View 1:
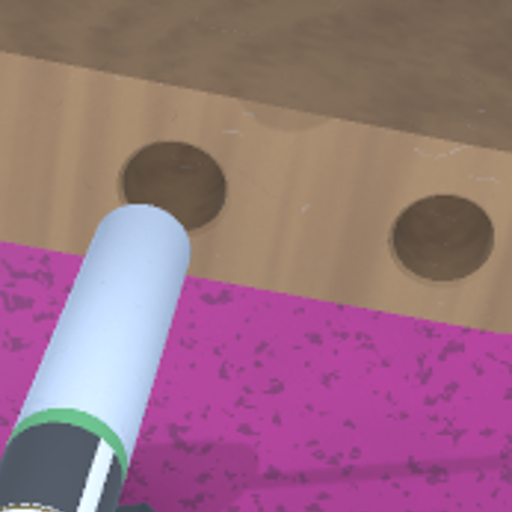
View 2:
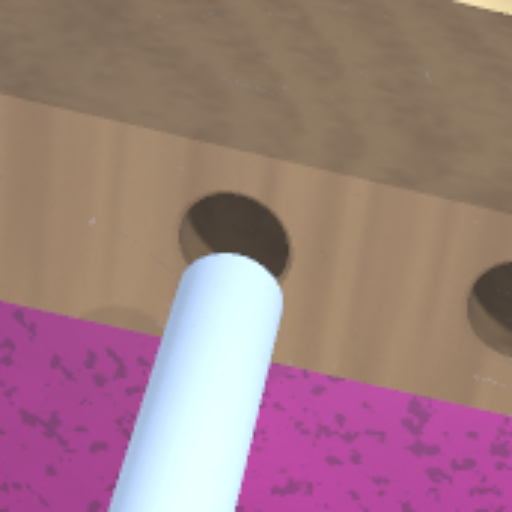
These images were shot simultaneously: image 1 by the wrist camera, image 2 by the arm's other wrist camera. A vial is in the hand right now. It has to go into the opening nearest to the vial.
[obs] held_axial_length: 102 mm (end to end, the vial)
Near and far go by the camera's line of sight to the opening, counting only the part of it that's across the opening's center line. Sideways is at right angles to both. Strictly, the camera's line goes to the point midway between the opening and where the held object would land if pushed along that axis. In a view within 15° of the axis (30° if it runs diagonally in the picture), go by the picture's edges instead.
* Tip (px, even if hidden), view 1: x=143, y=244
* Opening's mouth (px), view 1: x=174, y=190
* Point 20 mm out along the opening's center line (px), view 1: x=157, y=272
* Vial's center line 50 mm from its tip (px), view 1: x=68, y=457
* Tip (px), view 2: x=232, y=292
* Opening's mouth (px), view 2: x=232, y=247
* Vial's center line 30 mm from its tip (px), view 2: x=187, y=455
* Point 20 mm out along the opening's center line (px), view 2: x=197, y=326
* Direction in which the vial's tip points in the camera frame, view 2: [0.03, -0.70, 0.71]
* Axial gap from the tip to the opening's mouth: 12.7 mm
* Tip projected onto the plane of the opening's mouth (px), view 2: x=252, y=243
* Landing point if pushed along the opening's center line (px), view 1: x=154, y=193
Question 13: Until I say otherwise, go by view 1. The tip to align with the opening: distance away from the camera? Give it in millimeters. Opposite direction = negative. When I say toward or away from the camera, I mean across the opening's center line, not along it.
-1.2
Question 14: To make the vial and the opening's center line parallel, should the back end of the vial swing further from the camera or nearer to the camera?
Further
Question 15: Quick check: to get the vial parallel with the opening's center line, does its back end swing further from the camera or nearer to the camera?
Further
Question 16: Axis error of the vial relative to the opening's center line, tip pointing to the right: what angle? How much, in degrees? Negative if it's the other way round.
3
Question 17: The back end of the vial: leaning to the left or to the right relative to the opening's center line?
Left
